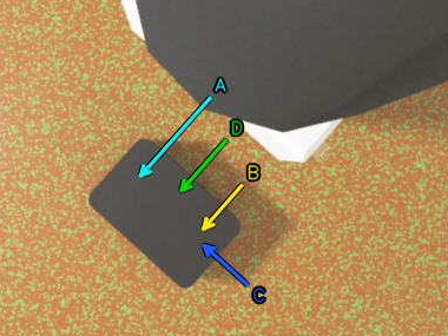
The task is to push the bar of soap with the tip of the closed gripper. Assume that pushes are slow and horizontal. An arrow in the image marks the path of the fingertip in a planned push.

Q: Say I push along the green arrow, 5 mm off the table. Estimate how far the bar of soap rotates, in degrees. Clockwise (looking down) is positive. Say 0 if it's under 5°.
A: 0
